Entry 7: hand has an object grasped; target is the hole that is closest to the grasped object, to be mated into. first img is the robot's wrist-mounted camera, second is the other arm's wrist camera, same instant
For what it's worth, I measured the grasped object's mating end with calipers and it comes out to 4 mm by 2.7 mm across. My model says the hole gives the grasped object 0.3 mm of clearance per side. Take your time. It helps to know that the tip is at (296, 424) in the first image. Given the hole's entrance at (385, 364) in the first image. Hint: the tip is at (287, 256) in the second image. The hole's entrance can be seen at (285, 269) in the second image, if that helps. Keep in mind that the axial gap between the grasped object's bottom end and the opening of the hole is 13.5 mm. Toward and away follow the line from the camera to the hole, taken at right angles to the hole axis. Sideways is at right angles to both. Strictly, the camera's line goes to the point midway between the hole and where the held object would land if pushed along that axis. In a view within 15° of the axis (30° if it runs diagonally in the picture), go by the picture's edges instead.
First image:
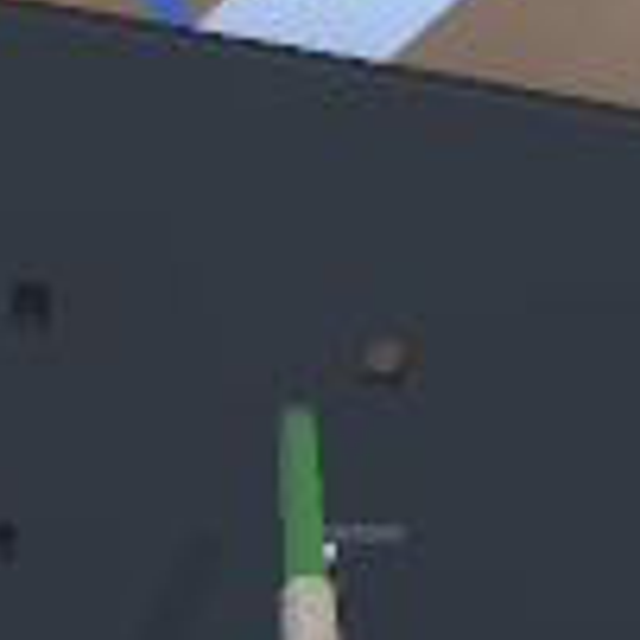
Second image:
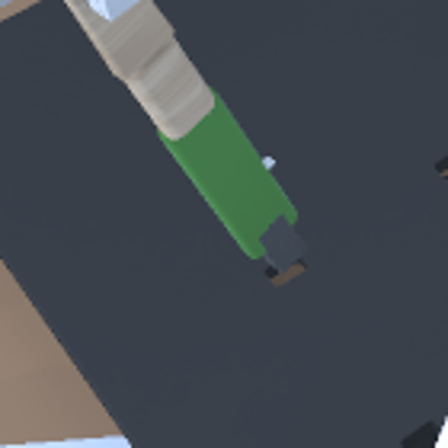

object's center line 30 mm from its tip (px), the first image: (307, 605)
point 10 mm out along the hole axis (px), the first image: (387, 433)
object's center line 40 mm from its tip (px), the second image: (156, 69)
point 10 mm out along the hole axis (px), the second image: (271, 221)
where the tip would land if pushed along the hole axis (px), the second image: (307, 319)
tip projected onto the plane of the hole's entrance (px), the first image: (297, 331)
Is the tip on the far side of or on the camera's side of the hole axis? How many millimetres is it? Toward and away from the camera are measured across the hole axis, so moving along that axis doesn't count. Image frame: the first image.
camera's side, 3.3 mm
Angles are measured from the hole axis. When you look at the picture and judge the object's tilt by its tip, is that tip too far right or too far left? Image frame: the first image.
The tip is too far left.
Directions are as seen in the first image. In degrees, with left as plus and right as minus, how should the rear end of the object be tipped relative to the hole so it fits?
+2.0°
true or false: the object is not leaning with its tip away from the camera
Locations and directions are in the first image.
false
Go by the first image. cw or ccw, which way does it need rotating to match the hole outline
cw
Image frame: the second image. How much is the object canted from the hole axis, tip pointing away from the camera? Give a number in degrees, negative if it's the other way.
+3.1
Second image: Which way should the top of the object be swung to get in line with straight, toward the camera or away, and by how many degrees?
Away from the camera, 3.1°
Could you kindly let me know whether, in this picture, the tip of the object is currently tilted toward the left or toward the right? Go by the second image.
The tip is tilted toward the right.
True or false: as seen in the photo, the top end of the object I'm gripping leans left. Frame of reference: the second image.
True
